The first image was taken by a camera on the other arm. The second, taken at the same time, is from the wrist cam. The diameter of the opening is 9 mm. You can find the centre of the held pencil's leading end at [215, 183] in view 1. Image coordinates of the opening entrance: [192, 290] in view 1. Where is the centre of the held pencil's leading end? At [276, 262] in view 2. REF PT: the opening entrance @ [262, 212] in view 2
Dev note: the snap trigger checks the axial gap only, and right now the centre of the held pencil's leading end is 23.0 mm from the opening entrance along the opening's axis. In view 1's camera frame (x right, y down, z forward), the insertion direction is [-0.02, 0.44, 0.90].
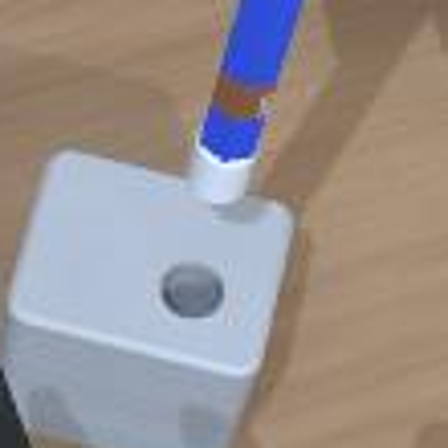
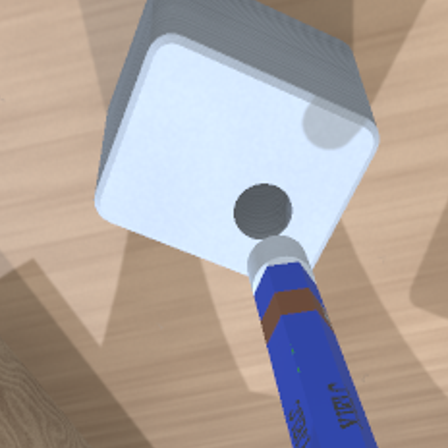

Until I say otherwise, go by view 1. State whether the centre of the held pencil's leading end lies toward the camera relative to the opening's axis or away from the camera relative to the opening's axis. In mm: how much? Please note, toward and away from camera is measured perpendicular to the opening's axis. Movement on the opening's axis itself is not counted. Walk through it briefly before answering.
View 1: leading end at [215, 183], opening at [192, 290]
View 2: leading end at [276, 262], opening at [262, 212]
Let g be the gap along the axis, d the offset away from view 1's camera, and s the offset to the right in view 1
s ≈ -1.0 mm
In view 1 it looks 14.3 mm out along the axis: 0.49 g + 0.87 d = 14.3
In view 2 it looks 6.6 mm out along the axis: 0.42 g - 0.76 d + 0.49 s = 6.6
Solving: g = 23.1 mm, d = 3.4 mm
Answer: Away, 3.4 mm
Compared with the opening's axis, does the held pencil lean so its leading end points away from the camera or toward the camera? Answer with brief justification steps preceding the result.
If it were straight, the held pencil would be seen about 32° from end-on
It's seen about 39° from end-on
Its tail end leans 39 - 32 = 7° away from the camera, so its leading end points toward the camera
Answer: Toward
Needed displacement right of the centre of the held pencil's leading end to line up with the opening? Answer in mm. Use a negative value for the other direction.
1.0
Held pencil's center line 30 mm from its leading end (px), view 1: [261, 33]
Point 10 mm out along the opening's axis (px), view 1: [202, 255]
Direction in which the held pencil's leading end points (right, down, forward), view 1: [-0.06, 0.54, 0.84]
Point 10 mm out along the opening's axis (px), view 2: [266, 242]
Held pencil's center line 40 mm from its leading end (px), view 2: [321, 404]
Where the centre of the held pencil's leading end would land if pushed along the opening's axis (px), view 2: [267, 189]
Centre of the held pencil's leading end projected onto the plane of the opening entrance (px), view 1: [191, 267]
